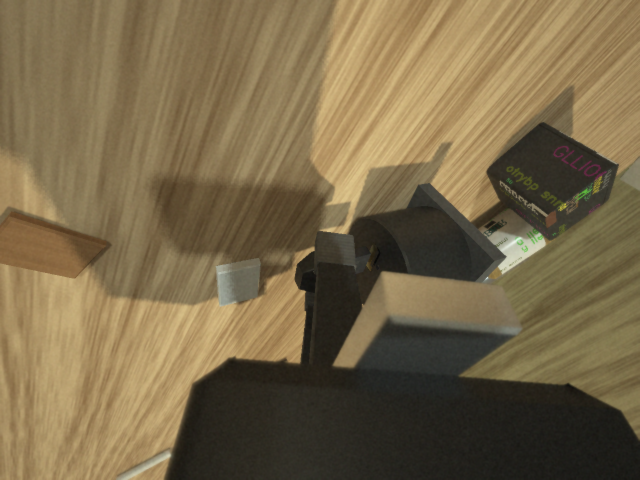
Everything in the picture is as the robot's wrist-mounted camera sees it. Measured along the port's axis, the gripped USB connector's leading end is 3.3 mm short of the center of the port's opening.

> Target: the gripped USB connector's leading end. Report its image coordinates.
(364, 259)
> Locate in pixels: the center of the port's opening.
(371, 257)
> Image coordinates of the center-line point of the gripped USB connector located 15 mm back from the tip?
(332, 267)
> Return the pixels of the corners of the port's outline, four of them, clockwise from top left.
(372, 243), (379, 252), (370, 271), (364, 262)
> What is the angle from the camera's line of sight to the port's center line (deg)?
58
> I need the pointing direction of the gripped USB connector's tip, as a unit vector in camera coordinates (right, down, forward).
[0.90, -0.20, 0.40]
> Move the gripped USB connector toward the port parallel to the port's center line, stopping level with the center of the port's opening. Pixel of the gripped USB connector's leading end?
(371, 257)
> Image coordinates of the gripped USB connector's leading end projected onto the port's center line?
(364, 259)
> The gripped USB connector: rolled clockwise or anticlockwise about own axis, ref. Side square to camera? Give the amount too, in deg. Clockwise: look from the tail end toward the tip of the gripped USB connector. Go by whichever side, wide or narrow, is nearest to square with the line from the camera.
33° anticlockwise
